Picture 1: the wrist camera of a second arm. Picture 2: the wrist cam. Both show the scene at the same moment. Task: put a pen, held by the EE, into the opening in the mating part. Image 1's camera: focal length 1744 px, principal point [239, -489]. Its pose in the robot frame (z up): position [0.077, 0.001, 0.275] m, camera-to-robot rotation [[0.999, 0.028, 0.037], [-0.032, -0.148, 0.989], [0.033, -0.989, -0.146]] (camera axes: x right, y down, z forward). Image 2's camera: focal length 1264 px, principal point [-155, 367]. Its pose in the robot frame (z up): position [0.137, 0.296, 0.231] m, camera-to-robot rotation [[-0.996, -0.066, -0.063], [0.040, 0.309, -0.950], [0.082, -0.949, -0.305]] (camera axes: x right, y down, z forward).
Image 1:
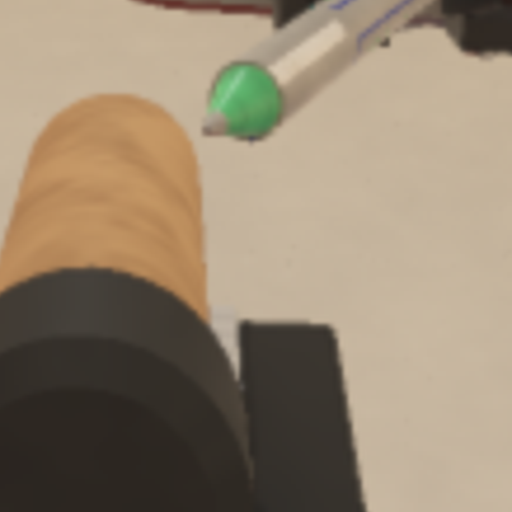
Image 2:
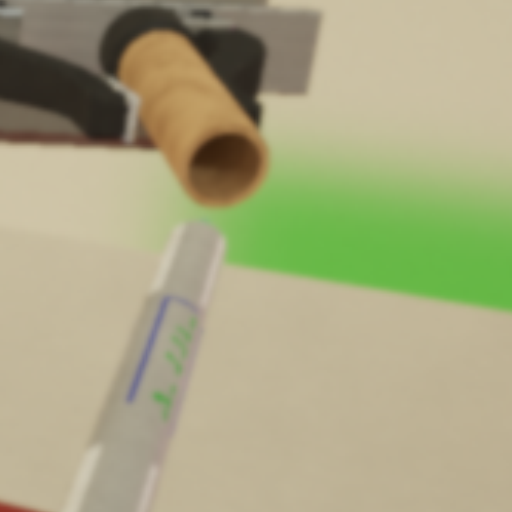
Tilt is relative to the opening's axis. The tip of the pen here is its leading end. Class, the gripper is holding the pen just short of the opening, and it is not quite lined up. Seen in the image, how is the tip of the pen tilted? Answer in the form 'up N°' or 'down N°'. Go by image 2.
down 4°
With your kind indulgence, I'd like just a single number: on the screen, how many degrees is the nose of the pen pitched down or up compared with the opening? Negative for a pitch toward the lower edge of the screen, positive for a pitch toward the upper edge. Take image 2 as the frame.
-4°
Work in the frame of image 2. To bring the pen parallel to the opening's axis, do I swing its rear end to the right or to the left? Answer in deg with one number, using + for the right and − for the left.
22
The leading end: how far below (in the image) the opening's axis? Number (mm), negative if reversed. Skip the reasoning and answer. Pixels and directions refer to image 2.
0
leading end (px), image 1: [205, 131]
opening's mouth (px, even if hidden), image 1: [112, 183]
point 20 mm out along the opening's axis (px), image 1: [120, 115]
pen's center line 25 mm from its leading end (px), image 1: [298, 62]
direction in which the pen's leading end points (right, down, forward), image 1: [-0.34, -0.07, -0.94]
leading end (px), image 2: [205, 219]
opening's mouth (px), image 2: [224, 167]
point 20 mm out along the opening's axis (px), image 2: [267, 229]
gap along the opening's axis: 17 mm
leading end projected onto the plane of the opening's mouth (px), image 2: [173, 166]
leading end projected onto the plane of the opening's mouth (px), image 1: [210, 191]
